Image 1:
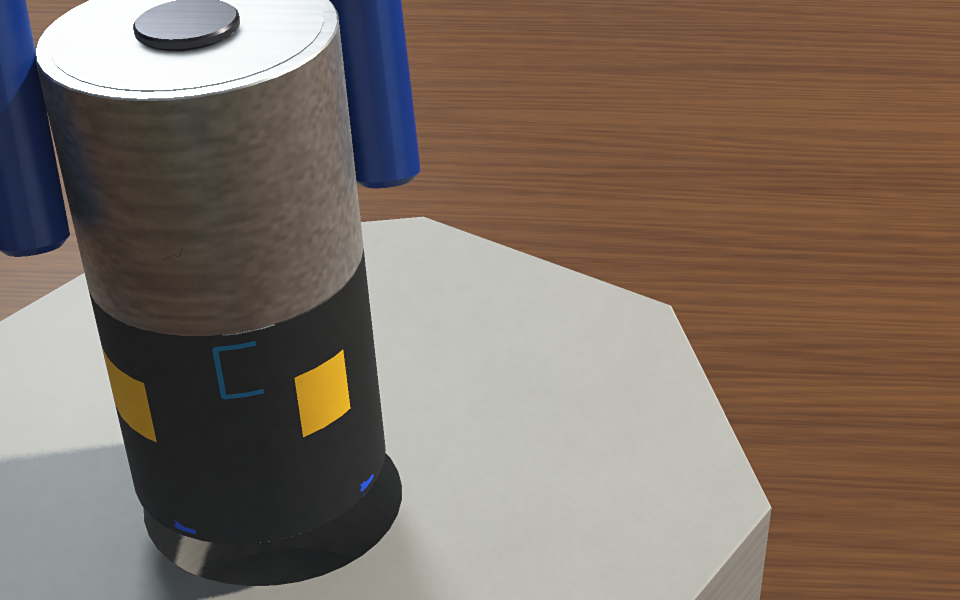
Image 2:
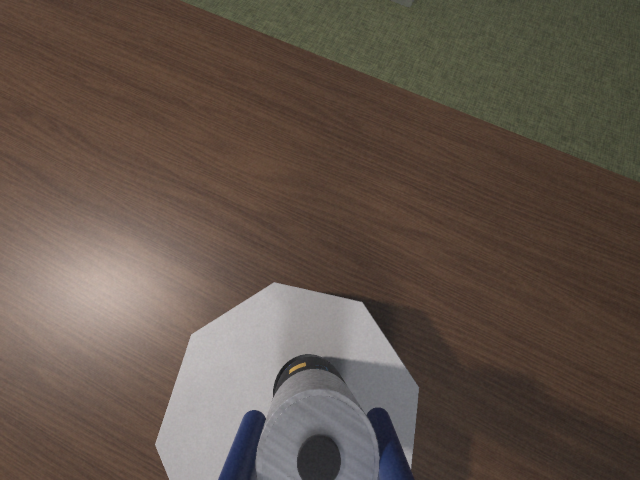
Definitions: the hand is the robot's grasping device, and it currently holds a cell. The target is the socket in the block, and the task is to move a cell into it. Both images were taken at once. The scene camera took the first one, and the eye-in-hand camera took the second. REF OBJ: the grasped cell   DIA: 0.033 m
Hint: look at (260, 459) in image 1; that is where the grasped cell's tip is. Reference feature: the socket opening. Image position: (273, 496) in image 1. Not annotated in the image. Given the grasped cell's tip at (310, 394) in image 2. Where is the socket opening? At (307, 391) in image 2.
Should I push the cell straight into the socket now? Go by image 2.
No. Tilt the cell's back end 3° to the left, pivoting on its tip. Shift the cell 1.4 mm to the left and 0.6 mm toward the bottom of the picture. Then slide it straight in.
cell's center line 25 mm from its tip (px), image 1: (233, 302)
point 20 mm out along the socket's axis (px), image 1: (261, 375)
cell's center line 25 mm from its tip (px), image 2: (312, 412)
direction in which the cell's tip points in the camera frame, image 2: [-0.07, 0.29, 0.95]
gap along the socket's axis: 7.1 mm
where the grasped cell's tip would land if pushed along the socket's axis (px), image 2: (310, 390)
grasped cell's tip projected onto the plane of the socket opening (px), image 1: (265, 501)

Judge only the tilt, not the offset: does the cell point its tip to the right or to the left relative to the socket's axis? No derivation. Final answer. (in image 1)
right

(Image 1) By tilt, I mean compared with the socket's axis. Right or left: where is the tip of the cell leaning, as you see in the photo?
right
